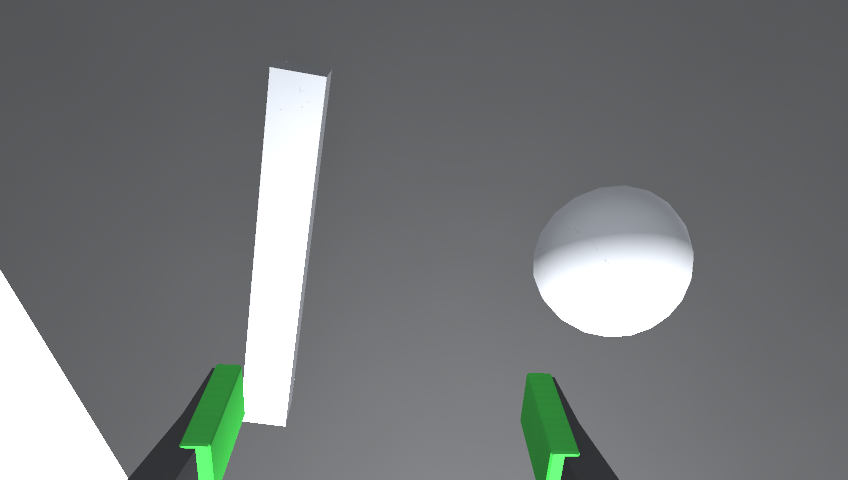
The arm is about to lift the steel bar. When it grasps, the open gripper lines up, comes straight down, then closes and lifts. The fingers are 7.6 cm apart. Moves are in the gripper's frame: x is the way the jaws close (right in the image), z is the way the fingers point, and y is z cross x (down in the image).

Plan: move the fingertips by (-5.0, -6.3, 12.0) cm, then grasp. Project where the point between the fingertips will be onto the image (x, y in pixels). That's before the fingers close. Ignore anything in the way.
(271, 76)

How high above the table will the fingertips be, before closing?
1.2 cm

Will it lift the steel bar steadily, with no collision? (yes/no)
no

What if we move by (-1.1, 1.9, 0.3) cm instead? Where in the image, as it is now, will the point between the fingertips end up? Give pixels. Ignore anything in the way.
(346, 439)

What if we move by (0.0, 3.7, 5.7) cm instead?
(385, 380)

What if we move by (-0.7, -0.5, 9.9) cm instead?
(374, 233)

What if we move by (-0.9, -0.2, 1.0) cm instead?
(355, 365)

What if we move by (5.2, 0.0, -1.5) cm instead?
(587, 435)

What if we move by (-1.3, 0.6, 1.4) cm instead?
(342, 381)

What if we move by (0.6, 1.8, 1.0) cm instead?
(404, 424)

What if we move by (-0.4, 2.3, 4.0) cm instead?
(373, 375)
